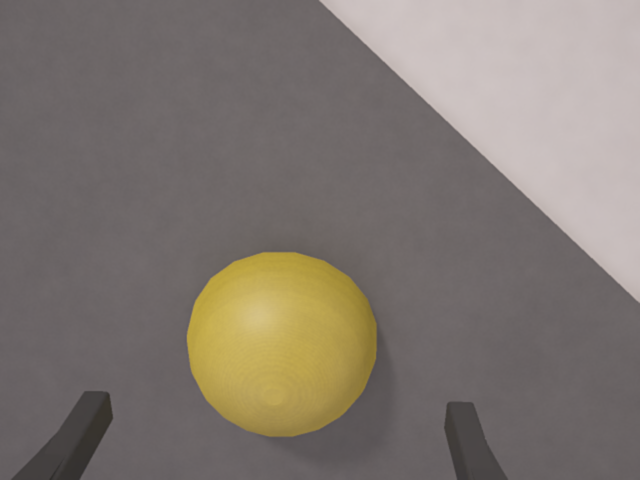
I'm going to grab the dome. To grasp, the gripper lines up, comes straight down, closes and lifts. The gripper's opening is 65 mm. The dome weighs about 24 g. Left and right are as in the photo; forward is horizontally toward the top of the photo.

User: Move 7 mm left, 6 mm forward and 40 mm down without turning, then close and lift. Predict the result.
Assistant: It slips out as the fingers close.
